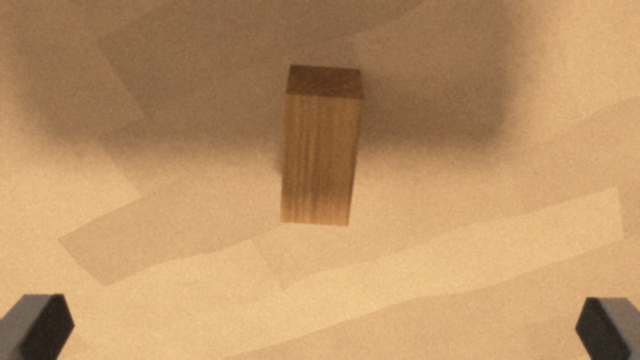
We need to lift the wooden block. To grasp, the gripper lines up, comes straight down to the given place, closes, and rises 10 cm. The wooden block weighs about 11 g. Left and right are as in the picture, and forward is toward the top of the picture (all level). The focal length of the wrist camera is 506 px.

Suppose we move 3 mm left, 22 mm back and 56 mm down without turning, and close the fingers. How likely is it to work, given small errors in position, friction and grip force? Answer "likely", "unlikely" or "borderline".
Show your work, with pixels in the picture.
Open fingertips: (150, 232) and (479, 234)
Their height above the table: 9 mm
Way in: clear.
Between the pads: nothing. They close 8 mm to the side of it.
Answer: unlikely
